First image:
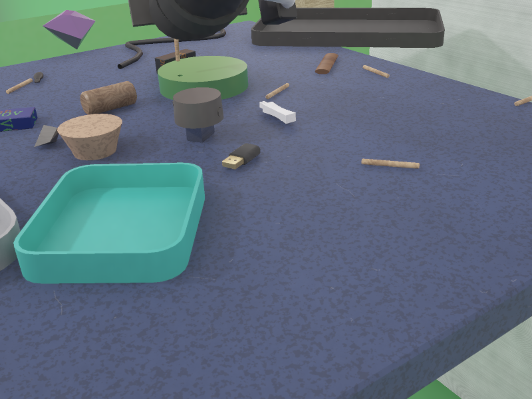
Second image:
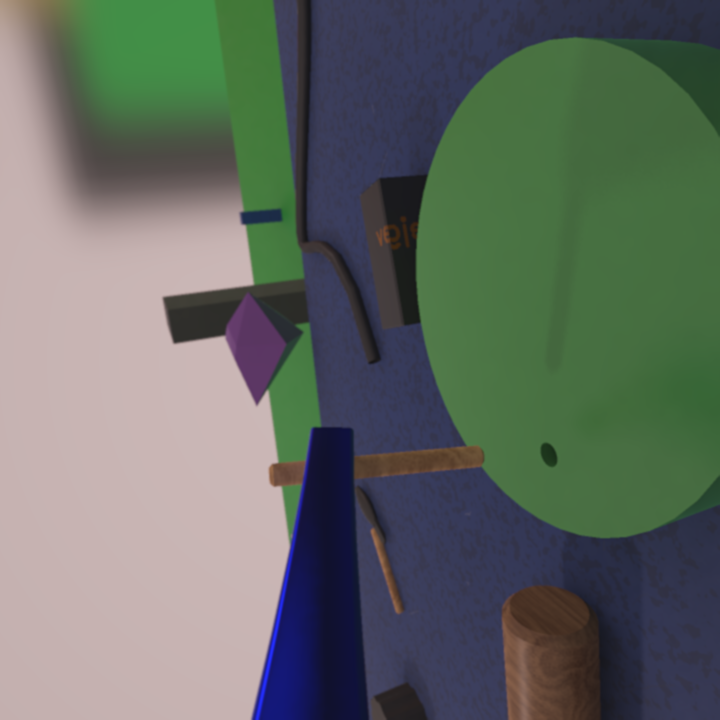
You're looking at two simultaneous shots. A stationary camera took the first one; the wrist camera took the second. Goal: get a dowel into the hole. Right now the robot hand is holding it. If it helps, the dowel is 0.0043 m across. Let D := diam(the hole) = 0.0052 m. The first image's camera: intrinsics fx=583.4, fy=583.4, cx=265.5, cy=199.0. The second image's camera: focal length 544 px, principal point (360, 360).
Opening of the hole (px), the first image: (180, 75)
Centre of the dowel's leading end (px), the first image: (178, 61)
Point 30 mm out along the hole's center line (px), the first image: (176, 45)
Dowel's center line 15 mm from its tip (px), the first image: (176, 45)
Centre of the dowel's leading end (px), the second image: (481, 455)
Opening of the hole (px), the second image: (548, 454)
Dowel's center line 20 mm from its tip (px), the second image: (386, 464)
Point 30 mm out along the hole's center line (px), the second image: (418, 492)
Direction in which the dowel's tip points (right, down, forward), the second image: [0.97, -0.05, 0.22]
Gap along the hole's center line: 13 mm
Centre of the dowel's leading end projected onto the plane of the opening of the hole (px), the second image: (535, 440)
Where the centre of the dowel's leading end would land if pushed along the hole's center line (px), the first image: (179, 74)
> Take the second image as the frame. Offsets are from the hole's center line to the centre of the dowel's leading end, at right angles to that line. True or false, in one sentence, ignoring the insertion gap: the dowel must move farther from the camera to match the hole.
False, it must not move farther from the camera.
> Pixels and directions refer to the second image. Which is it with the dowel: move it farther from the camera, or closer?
Move it closer to the camera, 3 mm.
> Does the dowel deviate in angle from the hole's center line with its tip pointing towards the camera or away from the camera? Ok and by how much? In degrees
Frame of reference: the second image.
Towards, 5 deg
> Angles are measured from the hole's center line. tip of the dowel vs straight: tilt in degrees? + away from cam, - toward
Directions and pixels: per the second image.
-5°
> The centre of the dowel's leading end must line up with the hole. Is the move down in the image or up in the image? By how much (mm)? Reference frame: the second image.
Down, 3 mm
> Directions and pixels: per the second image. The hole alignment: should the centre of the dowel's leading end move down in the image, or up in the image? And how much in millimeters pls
Down, 3 mm
